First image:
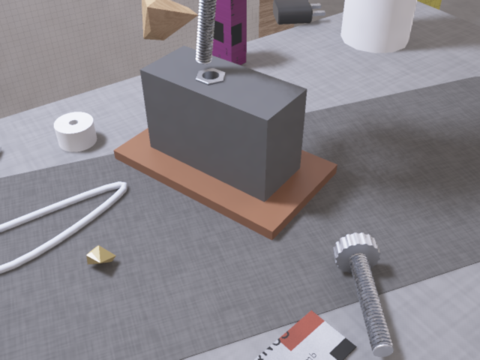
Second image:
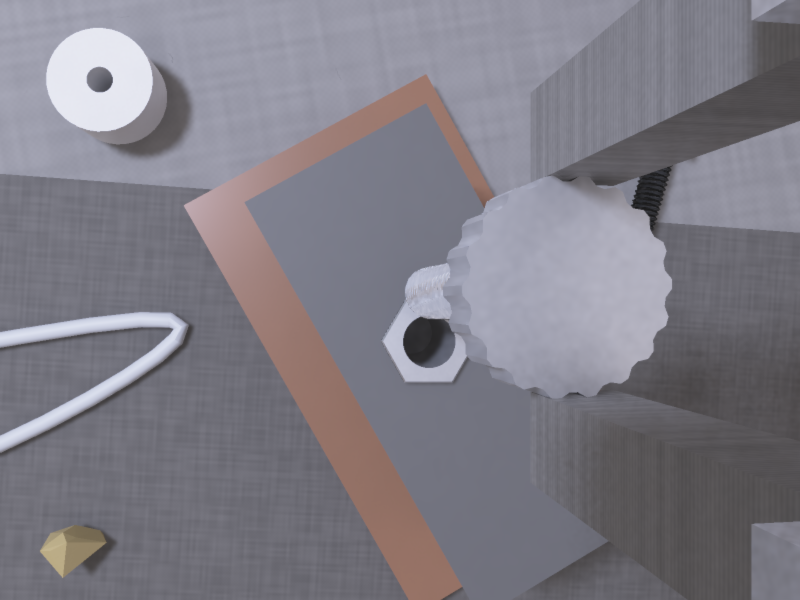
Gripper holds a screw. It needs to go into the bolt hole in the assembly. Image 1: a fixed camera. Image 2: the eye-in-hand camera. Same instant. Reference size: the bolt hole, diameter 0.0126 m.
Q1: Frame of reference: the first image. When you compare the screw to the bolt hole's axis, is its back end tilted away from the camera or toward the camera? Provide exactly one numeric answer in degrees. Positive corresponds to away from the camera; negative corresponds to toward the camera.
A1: +2
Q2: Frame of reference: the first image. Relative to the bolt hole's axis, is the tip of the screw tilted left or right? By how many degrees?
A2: left, 7 degrees
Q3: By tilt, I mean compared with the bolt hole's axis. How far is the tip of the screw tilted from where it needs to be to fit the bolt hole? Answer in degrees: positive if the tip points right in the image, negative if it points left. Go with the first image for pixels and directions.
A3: -7°
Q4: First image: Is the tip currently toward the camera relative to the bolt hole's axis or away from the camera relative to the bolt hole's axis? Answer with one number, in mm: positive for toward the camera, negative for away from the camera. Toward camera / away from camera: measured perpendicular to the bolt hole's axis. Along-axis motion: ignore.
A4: -11
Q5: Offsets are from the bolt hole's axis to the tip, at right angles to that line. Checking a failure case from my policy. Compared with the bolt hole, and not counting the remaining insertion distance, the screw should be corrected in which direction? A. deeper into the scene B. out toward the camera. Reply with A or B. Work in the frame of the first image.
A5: B
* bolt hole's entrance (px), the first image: (210, 75)
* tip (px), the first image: (203, 60)
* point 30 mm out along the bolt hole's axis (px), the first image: (209, 36)
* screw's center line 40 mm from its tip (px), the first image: (207, 6)
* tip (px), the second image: (429, 292)
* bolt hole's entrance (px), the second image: (429, 341)
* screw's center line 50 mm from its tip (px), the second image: (502, 289)
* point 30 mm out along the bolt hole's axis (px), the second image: (447, 350)
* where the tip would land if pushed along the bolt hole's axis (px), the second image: (426, 292)
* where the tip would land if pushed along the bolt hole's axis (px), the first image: (203, 68)
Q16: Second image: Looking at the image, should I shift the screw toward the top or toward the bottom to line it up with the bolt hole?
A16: Shift it toward the bottom of the image.
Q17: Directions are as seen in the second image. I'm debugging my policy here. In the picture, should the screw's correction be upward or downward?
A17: Downward
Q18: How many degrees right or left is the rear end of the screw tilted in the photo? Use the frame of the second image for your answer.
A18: 7° right.
